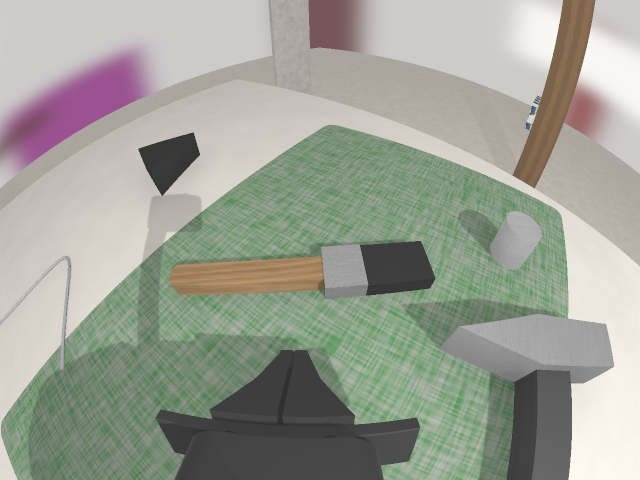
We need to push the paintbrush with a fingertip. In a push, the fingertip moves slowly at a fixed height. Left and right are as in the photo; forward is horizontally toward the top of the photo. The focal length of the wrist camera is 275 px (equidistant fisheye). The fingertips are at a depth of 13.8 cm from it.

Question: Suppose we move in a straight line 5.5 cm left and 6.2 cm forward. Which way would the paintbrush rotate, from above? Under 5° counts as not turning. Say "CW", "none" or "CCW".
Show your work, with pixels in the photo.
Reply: The push goes from [294, 359] to [219, 268].
In the photo, it goes mostly up.
The center of mass is at [314, 273].
The push's line passes left of the center of mass.
Pushing up, left of the center of mass, turns it clockwise.
Answer: CW

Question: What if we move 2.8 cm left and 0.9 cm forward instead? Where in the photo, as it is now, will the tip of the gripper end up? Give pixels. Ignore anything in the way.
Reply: [247, 342]
